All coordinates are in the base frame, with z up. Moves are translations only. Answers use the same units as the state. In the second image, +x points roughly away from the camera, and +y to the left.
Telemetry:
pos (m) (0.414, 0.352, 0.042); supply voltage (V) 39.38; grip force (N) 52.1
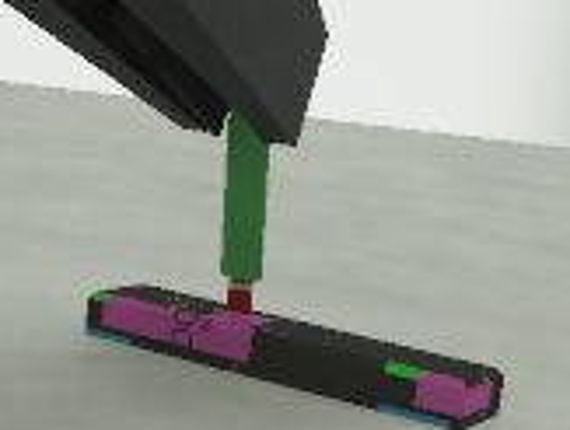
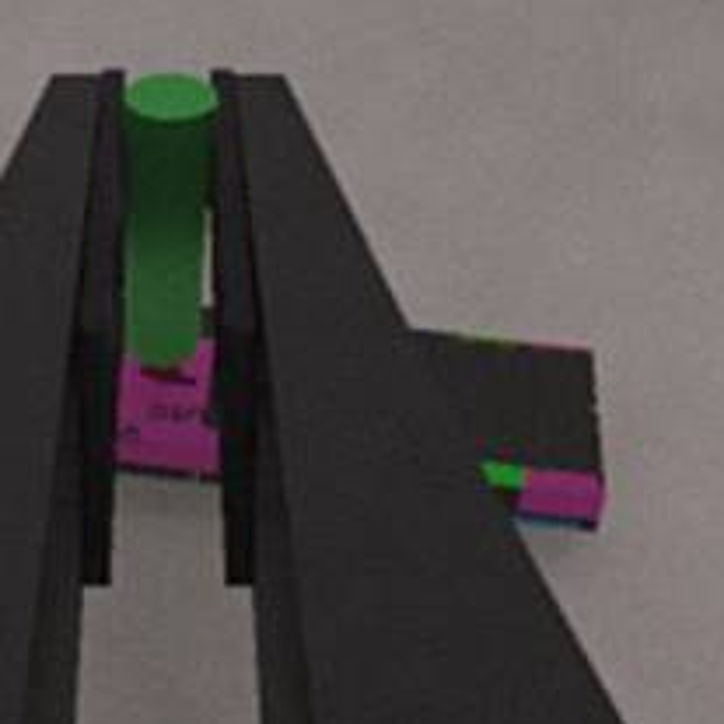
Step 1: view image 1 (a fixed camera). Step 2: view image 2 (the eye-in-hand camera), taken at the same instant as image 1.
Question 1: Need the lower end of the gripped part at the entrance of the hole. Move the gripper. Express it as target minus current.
(0.000, -0.001, -0.001)
